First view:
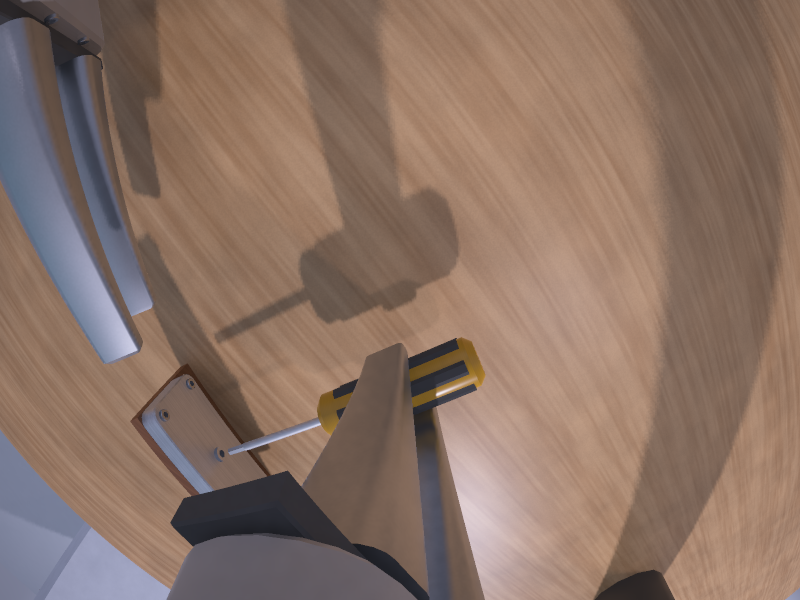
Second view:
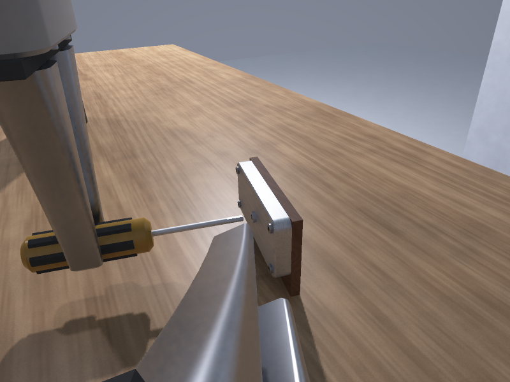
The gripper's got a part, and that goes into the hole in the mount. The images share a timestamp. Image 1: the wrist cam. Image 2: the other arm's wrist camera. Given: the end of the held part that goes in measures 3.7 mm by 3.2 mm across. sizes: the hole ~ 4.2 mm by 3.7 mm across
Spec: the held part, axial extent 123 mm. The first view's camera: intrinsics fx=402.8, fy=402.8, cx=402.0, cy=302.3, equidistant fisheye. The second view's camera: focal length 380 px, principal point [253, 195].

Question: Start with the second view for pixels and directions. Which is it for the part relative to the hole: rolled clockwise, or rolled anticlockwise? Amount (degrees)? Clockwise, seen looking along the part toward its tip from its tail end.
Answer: Can't tell exactly from this view: probably between 31° clockwise and 11° anticlockwise. I'd look again from closer, or from another side.

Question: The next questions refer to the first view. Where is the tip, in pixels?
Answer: [229, 451]

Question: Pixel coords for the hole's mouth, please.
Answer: [222, 453]

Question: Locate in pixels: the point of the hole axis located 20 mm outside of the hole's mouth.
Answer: [252, 443]

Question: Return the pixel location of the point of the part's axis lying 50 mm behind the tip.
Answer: [316, 422]

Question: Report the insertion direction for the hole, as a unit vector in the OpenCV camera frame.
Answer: [-0.91, 0.40, 0.14]

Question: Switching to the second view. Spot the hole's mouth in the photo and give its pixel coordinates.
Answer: [251, 217]

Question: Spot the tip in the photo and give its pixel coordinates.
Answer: [242, 218]

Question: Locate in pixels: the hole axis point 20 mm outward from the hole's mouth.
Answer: [220, 222]

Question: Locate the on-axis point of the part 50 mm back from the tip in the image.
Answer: [160, 232]

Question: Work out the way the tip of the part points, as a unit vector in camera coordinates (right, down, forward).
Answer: [0.96, -0.15, 0.22]

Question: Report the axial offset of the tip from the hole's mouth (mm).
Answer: 6 mm

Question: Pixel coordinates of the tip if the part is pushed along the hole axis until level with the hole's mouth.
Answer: [251, 216]

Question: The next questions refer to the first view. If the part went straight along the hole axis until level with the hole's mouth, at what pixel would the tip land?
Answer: [221, 454]
